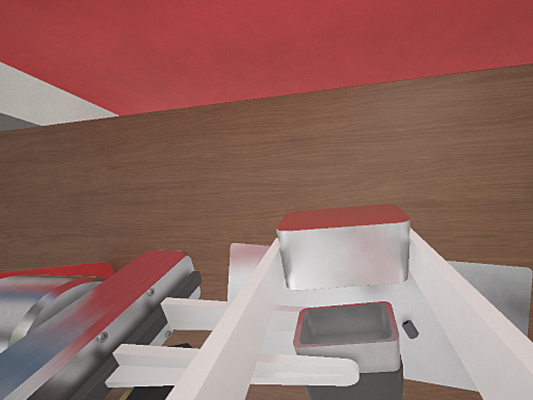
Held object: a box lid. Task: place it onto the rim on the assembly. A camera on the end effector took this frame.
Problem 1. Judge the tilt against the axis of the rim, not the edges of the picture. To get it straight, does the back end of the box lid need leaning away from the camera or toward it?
Toward the camera

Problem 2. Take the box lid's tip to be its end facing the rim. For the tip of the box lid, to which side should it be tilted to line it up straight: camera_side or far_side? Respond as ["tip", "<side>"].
["tip", "far_side"]

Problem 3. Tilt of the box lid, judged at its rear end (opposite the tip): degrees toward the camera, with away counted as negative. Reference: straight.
-5°

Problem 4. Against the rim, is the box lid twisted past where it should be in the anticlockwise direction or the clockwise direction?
anticlockwise

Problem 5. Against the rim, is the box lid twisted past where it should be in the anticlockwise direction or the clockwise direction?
anticlockwise

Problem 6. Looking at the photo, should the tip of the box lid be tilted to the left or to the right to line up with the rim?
To the right.

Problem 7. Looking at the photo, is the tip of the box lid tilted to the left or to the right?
To the left.

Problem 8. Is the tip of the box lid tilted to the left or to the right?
The tip is tilted to the left.

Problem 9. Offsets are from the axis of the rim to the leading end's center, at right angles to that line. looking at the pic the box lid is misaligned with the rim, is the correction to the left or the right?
to the left

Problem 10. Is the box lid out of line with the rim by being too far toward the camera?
No
